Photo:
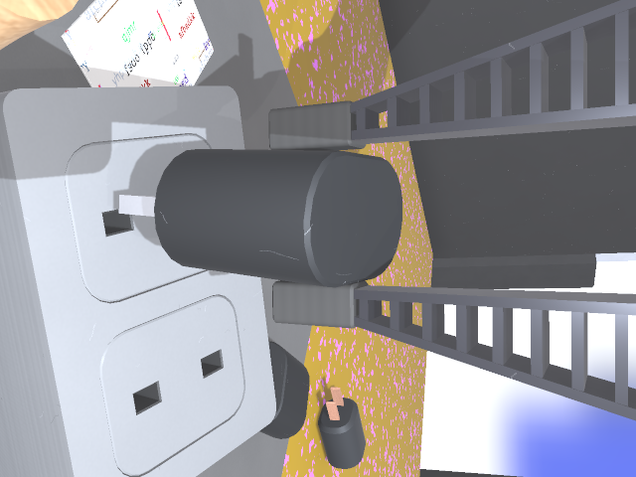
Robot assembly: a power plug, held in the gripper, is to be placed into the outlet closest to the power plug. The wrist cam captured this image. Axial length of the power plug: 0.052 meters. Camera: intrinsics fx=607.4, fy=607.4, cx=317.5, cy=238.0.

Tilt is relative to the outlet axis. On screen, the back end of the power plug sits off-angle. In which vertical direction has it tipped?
Down
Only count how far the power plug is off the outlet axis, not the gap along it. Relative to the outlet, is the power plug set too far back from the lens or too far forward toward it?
Too far forward toward the lens, 1 mm.
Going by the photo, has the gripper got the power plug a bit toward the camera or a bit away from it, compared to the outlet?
A bit toward the camera, 1 mm.
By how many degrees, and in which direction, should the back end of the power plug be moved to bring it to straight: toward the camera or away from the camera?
5°, toward the camera
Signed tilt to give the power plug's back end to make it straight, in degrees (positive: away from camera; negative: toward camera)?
-5°
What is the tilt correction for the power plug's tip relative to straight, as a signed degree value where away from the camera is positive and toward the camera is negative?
+5°
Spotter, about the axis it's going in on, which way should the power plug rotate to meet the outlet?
Counterclockwise
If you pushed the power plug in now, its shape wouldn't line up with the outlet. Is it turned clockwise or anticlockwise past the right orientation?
It's turned clockwise past it.
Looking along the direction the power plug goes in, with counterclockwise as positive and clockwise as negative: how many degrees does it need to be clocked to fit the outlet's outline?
10°
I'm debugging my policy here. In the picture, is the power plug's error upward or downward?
Upward
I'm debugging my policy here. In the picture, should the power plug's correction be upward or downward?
Downward
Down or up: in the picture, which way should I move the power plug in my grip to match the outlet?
down
